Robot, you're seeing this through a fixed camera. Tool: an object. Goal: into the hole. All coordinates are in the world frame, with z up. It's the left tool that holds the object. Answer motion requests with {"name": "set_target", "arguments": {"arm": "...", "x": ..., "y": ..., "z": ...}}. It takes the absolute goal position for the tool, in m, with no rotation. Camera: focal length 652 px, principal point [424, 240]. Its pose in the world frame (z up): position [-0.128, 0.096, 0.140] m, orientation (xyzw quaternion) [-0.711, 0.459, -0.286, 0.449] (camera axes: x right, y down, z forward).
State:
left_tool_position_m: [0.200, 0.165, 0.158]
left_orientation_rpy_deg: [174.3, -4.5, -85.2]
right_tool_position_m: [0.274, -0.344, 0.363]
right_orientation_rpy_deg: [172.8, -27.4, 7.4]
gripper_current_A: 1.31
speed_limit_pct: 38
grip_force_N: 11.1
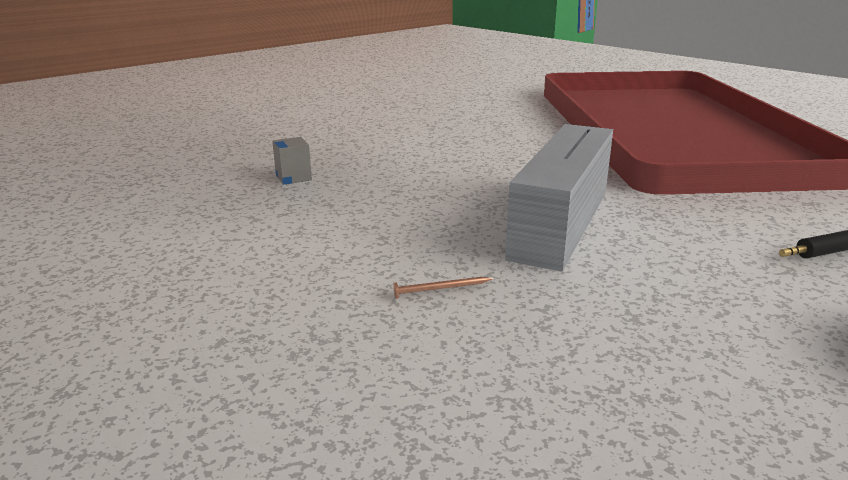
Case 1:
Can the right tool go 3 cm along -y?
{"name": "set_target", "arguments": {"arm": "right", "x": 0.274, "y": -0.374, "z": 0.363}}
